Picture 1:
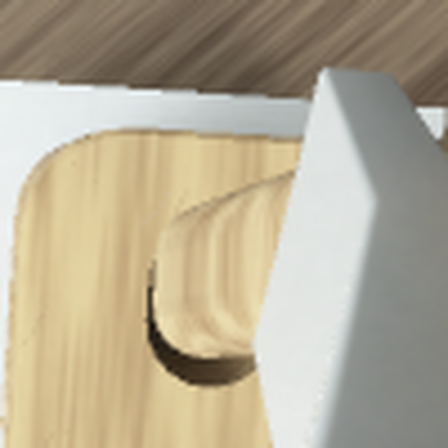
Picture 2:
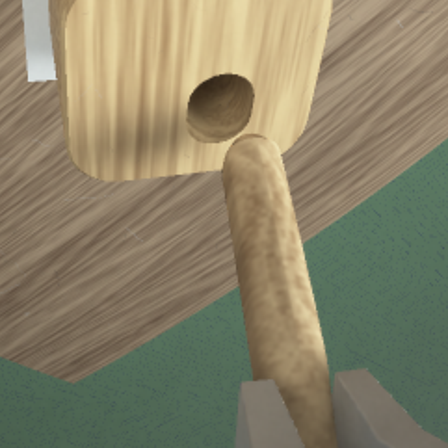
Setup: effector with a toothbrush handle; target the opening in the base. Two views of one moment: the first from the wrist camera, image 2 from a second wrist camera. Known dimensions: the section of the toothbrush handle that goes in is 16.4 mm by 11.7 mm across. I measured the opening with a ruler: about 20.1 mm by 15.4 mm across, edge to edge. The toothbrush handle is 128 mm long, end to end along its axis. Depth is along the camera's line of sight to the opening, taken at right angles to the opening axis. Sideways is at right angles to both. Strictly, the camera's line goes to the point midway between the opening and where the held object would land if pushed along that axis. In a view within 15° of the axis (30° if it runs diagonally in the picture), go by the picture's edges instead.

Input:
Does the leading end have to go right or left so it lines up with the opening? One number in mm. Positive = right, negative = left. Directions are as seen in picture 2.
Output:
-2.0
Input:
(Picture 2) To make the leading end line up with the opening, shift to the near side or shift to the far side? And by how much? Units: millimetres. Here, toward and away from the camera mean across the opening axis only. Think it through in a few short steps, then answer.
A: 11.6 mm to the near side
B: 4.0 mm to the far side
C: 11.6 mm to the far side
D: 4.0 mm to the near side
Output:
Leading end at (247, 148), opening at (220, 109)
Gap along the axis ≈ 10.3 mm
Pushed straight in, it lands at (233, 118)
Its miss has a component of 12.8 px to the far side
Scale that way ≈ 3.2 px/mm
Offset = 12.8 / 3.2 = 4.0 mm
=> D
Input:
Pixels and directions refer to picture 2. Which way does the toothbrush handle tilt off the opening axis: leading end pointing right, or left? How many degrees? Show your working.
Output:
Leading end at (247, 148)
50 mm back along its center line: (288, 366)
If it were straight, that would be at (334, 343)
The difference has a component of 51.8 px left
At about 5.92 px/mm, that's 51.8 / 5.92 = 8.8 mm
Its rear end leans asin(8.8 / 50) = 10° that way, so its leading end points right
=> right, 10 degrees
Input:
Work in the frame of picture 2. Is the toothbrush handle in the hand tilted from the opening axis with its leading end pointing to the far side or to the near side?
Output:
near side
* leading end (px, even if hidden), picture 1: (196, 283)
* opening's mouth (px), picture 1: (213, 302)
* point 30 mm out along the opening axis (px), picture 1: (255, 327)
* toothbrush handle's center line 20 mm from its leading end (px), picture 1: (251, 272)
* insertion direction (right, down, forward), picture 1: [-0.01, 0.08, 1.00]
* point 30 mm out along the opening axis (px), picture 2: (262, 208)
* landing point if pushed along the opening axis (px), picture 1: (185, 276)
